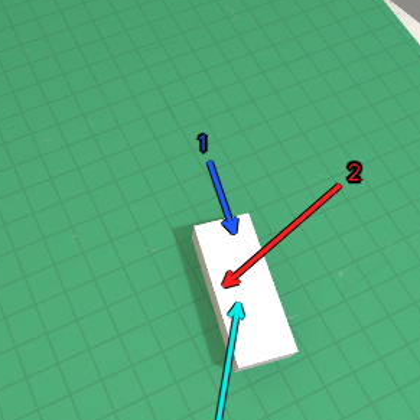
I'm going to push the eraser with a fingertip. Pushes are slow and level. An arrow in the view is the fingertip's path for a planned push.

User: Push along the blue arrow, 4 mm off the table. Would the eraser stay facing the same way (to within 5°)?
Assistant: Yes.
